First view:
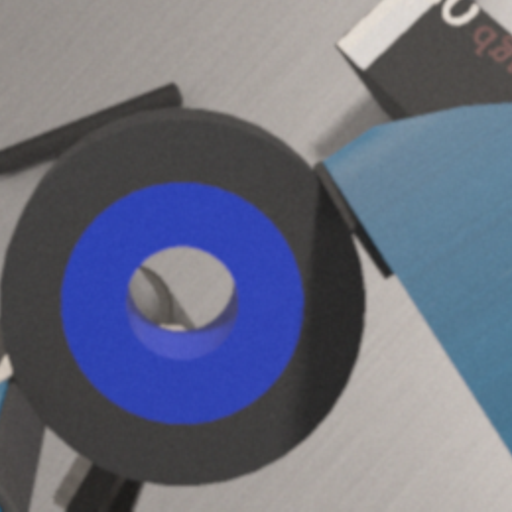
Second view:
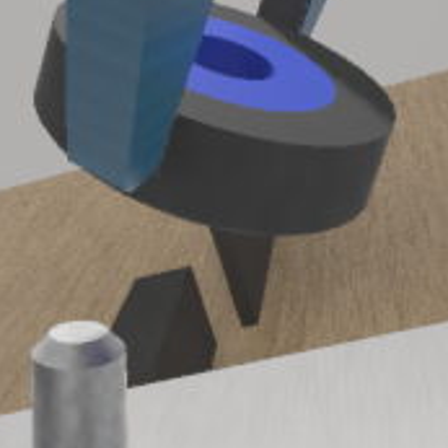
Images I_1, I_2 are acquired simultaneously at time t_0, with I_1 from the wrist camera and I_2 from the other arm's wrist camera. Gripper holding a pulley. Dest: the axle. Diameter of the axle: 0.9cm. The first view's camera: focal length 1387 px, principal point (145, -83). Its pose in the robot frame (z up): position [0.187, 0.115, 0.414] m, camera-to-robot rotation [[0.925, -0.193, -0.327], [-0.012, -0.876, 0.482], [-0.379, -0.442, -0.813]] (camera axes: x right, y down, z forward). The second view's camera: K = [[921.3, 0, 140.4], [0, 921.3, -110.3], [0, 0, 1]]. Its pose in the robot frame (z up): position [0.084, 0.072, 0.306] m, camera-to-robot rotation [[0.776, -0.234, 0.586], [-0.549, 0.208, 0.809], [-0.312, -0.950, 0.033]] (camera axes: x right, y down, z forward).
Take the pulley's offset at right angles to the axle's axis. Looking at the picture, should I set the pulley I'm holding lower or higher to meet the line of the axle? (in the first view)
higher
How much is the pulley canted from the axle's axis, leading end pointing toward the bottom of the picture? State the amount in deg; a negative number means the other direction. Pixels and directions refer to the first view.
-23
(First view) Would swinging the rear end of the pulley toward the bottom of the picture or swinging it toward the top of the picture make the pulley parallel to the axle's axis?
Up
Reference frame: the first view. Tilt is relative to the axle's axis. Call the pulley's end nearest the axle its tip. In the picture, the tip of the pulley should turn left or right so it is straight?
right
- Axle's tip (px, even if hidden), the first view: (86, 266)
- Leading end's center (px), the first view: (181, 277)
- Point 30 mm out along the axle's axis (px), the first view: (39, 219)
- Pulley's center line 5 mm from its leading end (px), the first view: (181, 291)
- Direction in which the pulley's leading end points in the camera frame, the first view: [0.02, -0.01, 1.00]
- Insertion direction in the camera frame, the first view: [0.11, 0.38, 0.92]
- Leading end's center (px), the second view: (199, 137)
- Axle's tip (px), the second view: (78, 331)
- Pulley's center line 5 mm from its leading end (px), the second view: (212, 93)
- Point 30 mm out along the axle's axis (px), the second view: (72, 16)
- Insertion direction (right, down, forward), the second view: [0.03, 0.99, -0.10]
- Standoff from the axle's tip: 0.0173 m
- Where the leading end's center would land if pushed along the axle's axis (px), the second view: (205, 315)
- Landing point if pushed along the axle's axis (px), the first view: (194, 299)
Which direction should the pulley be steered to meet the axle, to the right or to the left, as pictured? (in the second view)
It should be steered to the left.
